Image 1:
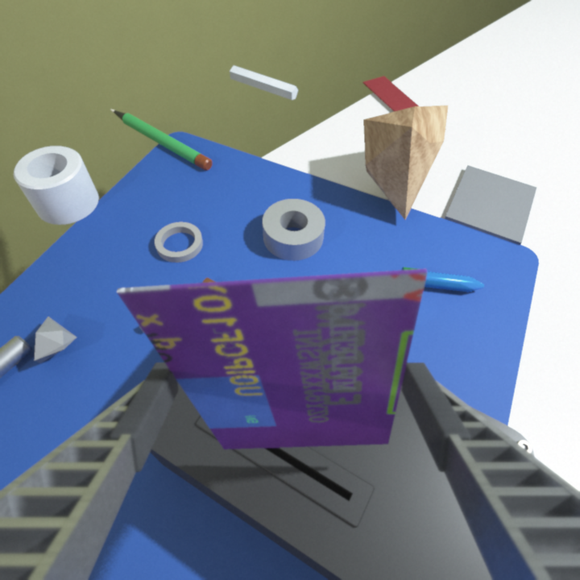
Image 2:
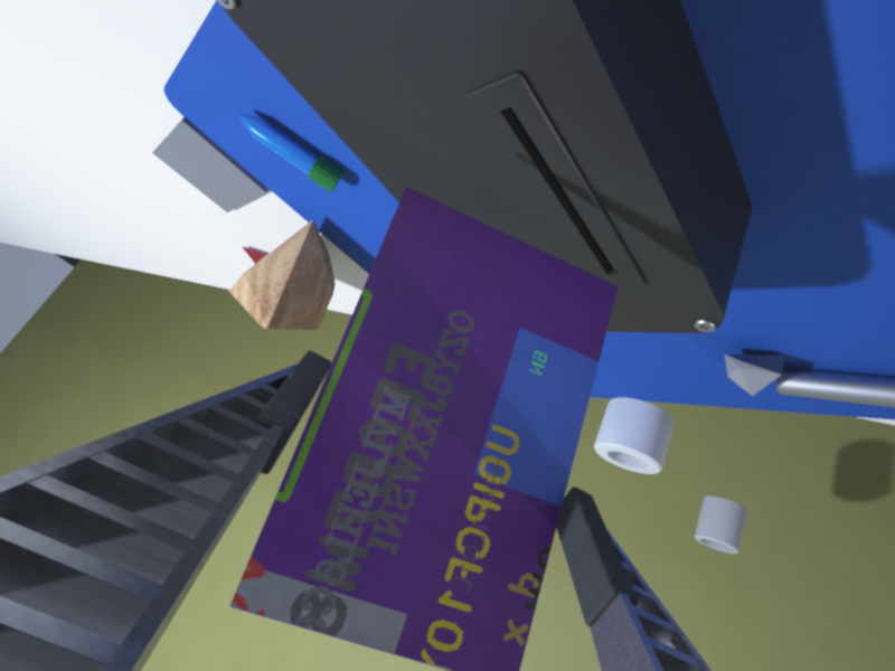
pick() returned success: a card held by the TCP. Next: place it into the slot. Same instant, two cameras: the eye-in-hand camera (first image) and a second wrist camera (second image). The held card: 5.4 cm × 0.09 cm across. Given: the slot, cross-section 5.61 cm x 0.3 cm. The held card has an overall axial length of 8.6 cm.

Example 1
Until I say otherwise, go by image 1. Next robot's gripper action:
Tilt the card's back end 7° right and 4° down in the image, pivoting on its leading end. Twist it 31° clockwise, as seen from its back end. Shift the card 7.6 mm left and 1.5 mm up in the image. Then guide it straight in.
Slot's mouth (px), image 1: (281, 454)
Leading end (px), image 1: (304, 445)
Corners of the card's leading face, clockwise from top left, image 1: (228, 446), (383, 441), (383, 444), (228, 449)
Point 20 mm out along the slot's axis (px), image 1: (281, 438)
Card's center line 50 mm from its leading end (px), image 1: (289, 375)
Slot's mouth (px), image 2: (565, 202)
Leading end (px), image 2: (516, 238)
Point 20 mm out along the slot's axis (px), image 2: (537, 266)
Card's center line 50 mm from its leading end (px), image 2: (444, 453)
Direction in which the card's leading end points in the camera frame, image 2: [0.32, -0.90, 0.29]
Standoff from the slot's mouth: 17.6 mm
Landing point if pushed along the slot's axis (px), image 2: (542, 182)
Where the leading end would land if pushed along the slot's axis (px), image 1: (302, 458)

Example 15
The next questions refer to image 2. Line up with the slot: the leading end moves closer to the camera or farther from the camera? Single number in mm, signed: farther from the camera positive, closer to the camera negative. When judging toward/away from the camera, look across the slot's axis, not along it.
+3.2

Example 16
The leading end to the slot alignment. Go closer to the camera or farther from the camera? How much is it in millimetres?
Farther, 3.2 mm
